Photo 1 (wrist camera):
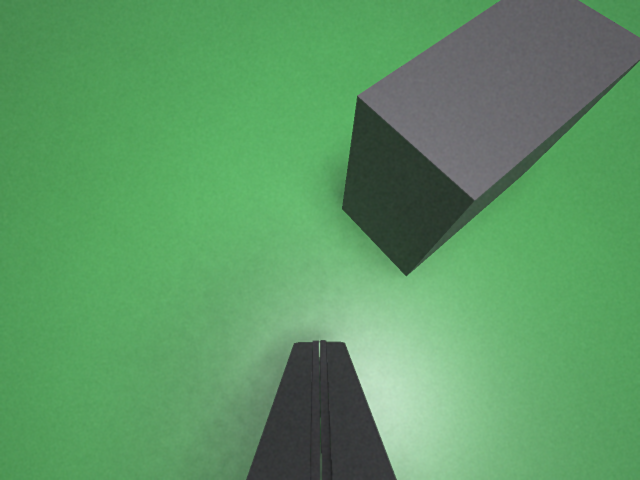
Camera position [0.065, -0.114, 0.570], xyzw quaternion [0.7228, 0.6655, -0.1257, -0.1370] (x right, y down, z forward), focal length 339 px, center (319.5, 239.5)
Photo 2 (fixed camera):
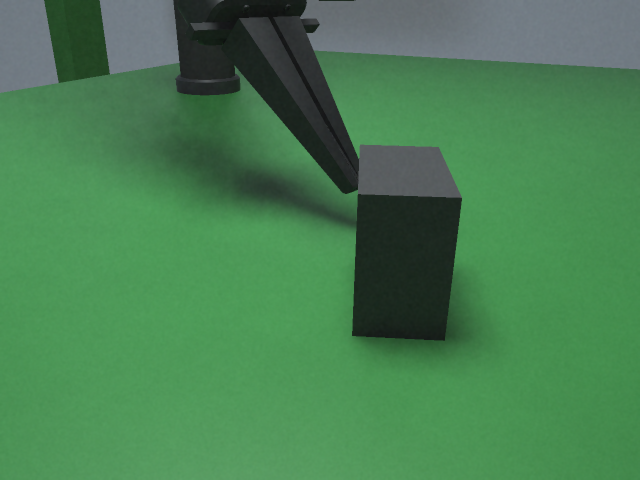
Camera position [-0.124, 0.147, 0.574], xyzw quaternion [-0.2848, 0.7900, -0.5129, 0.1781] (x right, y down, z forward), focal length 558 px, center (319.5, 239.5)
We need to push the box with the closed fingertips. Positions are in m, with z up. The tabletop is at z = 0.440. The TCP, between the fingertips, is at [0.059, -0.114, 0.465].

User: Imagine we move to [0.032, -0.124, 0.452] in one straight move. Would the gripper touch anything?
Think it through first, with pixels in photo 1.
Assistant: Path of the gripper's tip: [319, 351] to [282, 276]
Height above the table: 0.025 m to 0.012 m
Nothing is in the way.
Answer: No
